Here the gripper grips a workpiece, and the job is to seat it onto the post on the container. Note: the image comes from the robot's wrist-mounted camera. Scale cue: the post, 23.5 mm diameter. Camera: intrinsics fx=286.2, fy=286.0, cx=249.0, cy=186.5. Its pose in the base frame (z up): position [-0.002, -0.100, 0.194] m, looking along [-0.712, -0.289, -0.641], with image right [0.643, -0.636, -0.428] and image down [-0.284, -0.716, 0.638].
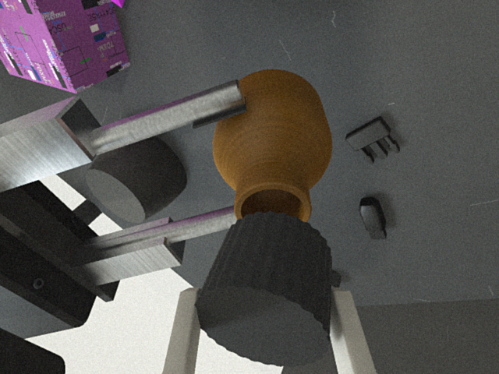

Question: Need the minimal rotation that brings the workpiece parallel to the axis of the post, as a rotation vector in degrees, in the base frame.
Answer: [12, 5, -3]

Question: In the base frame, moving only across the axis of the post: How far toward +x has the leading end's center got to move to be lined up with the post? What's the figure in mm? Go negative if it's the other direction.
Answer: +1

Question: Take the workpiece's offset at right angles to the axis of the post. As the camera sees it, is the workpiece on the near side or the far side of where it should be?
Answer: the far side

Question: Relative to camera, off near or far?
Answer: Far

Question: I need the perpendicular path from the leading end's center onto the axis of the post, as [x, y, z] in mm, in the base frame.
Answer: [0.6, 2.1, 0.3]

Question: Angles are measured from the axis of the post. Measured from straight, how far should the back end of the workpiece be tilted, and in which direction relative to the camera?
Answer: 7.1°, away from the camera

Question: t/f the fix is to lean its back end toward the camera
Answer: false

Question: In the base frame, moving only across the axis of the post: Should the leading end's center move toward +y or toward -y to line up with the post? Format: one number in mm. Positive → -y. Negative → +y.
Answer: -2

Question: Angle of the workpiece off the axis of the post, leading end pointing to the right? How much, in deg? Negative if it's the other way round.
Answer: +11.2

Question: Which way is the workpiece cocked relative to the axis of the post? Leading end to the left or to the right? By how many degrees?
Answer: 11.2 degrees right

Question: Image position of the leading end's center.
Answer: [276, 253]

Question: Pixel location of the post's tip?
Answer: [272, 212]

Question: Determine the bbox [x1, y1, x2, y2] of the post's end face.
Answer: [235, 184, 310, 236]

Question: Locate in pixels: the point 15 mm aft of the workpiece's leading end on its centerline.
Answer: [265, 301]

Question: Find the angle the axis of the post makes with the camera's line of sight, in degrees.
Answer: 46.8

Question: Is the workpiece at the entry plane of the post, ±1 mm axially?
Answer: no

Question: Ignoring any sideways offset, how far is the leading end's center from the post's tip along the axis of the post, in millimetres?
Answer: 13 mm

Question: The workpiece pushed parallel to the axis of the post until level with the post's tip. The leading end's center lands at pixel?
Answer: [275, 217]

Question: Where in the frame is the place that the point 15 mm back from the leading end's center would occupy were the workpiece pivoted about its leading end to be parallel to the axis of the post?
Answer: [277, 306]
